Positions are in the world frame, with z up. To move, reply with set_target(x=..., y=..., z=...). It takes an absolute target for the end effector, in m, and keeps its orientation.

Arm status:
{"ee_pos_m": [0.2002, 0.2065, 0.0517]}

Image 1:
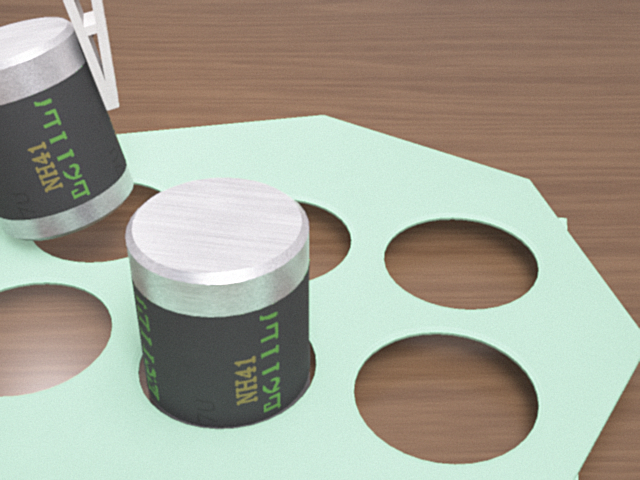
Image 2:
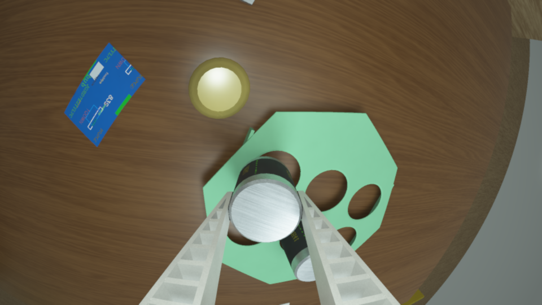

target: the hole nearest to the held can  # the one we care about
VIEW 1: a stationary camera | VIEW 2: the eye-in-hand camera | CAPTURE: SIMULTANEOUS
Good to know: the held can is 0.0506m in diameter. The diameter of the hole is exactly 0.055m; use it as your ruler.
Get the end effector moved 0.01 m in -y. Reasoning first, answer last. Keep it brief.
Now at [0.2002, 0.2065, 0.0517]
Move by [0.0000, -0.0100, 0.0000]
x: 0.2002 + 0.0000 = 0.2002
y: 0.2065 - 0.0100 = 0.1965
z: 0.0517 + 0.0000 = 0.0517
=> set_target(x=0.2002, y=0.1965, z=0.0517)

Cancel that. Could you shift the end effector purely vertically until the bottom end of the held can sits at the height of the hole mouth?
set_target(x=0.2002, y=0.2065, z=0.0450)
